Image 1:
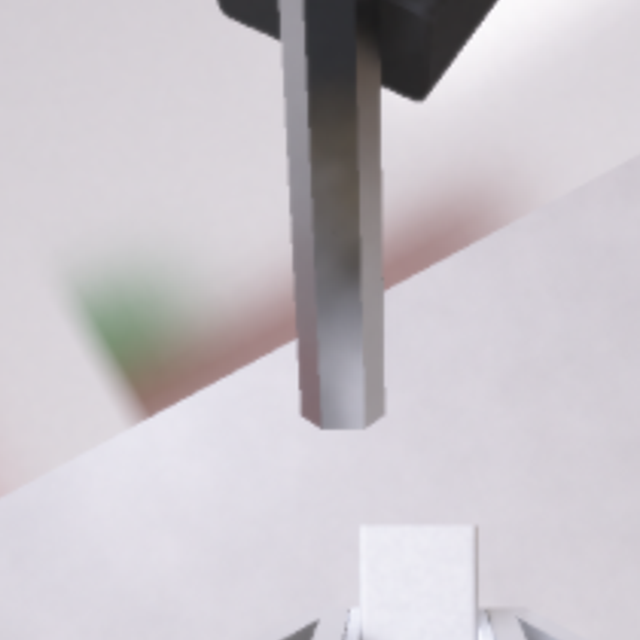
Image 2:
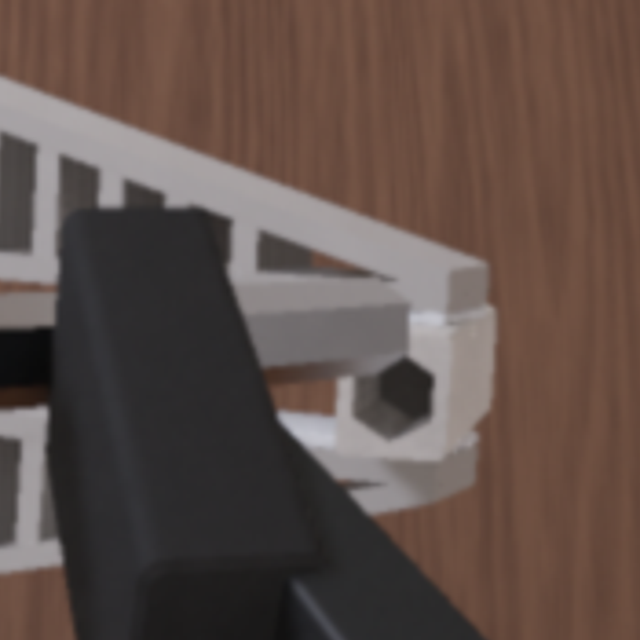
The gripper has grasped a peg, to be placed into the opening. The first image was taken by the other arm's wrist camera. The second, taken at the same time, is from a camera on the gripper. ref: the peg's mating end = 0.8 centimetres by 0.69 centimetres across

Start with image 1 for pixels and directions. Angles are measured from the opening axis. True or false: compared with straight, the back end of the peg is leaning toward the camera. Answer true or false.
true
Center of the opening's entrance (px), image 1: (418, 526)
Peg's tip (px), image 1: (343, 415)
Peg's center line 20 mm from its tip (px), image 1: (336, 199)
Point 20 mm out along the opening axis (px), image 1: (417, 318)
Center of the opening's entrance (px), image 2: (392, 396)
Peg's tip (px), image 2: (376, 325)
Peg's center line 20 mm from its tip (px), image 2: (209, 339)
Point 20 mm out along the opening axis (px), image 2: (348, 427)
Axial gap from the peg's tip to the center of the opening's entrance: 1.07 cm
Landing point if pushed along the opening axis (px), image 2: (398, 314)
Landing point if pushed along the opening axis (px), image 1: (344, 526)
